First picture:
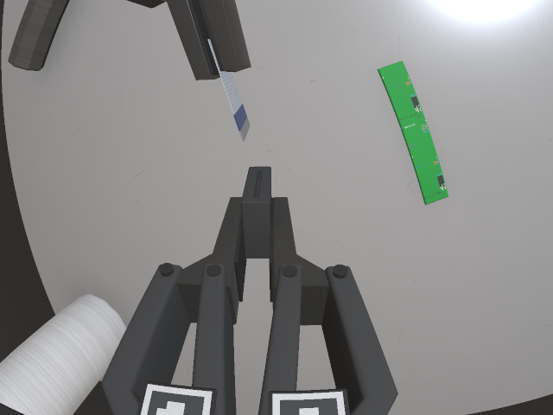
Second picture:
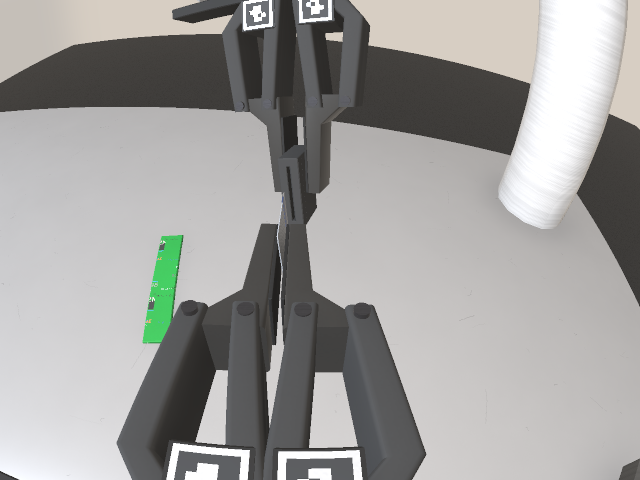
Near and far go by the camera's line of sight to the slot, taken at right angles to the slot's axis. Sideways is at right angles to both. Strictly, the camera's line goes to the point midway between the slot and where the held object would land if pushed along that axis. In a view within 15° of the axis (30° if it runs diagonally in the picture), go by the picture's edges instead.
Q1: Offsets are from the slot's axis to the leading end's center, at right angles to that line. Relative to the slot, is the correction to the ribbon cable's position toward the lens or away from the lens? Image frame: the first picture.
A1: Toward the lens

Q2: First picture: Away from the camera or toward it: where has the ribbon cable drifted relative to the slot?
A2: Away from it

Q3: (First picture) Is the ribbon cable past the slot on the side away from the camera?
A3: Yes

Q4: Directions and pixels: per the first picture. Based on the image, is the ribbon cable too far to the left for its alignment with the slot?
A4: Yes

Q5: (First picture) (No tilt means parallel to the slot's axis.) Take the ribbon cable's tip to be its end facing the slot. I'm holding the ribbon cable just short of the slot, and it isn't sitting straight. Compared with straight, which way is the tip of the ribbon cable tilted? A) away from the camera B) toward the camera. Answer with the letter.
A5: B

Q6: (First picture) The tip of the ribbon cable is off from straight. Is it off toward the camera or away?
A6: toward

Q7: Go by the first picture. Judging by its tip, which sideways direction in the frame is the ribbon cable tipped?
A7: Right

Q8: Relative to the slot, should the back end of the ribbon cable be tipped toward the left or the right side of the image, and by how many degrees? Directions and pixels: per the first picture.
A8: Toward the right side, 16.7 degrees
